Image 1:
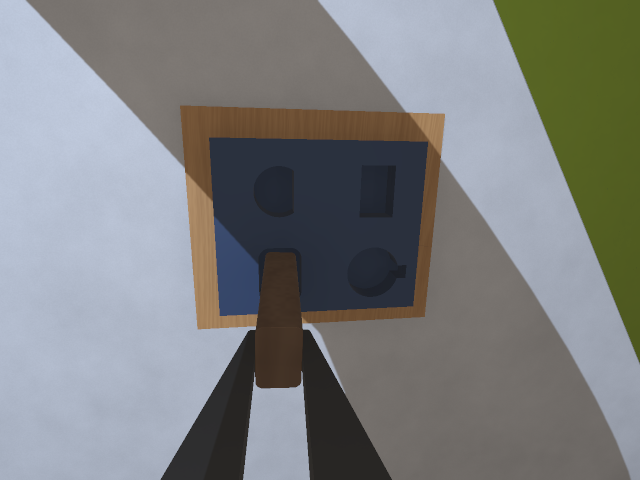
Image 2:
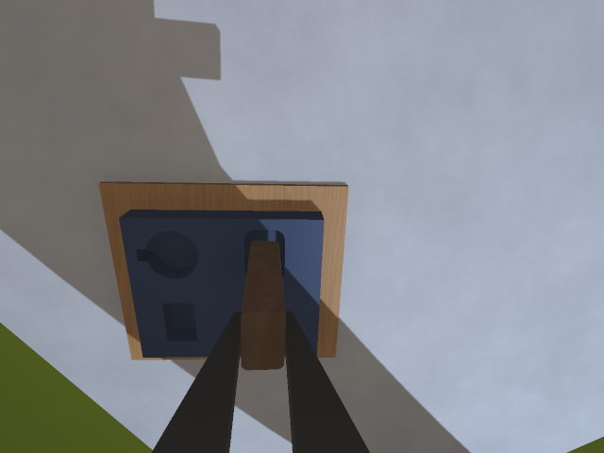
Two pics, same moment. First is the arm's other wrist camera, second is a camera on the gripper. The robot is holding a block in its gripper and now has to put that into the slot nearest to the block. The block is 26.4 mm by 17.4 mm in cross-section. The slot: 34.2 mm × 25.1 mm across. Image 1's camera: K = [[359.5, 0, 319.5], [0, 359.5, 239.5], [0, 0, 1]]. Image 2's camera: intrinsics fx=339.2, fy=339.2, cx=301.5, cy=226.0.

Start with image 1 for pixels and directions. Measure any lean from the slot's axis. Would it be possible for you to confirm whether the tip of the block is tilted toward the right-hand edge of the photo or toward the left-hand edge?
It is tilted toward the right-hand edge.
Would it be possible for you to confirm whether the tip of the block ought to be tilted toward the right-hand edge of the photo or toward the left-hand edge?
It ought to be tilted toward the left-hand edge.
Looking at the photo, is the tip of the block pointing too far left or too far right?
It's pointing too far right.
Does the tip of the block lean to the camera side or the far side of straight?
It leans to the camera side, by 3°.
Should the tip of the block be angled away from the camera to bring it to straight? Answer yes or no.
yes
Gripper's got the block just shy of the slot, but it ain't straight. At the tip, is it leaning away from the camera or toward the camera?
Toward
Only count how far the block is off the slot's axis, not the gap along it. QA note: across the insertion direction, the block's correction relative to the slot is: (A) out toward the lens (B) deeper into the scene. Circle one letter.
B
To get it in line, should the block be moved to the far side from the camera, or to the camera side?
To the far side from the camera, 2.4 mm.
